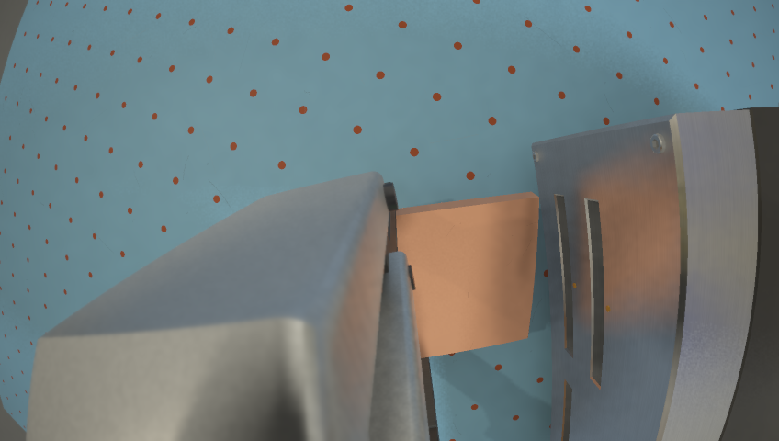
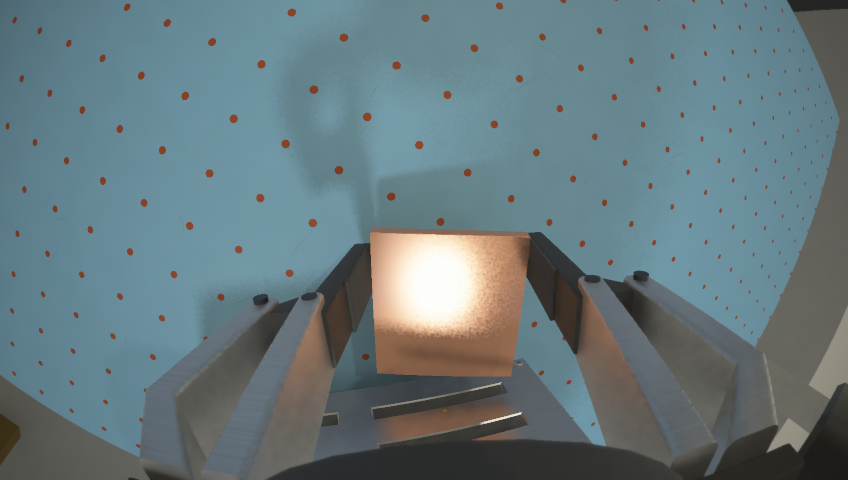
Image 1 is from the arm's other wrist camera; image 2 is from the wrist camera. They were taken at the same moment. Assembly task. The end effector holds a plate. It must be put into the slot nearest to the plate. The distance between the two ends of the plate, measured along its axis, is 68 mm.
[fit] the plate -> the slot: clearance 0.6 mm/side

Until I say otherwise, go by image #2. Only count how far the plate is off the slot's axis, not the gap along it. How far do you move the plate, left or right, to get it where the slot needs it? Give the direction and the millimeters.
2.3 mm left

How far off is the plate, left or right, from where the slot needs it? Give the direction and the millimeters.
2.3 mm right

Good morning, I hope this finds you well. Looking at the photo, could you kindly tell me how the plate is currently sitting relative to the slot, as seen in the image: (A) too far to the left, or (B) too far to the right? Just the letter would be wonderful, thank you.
B

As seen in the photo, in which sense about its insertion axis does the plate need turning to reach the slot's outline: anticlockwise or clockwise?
anticlockwise

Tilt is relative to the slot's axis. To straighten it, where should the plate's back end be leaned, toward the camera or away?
It should be leaned away from the camera.

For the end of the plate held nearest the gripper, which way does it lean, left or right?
right

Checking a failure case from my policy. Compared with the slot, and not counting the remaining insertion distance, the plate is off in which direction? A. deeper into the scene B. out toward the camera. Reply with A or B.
A
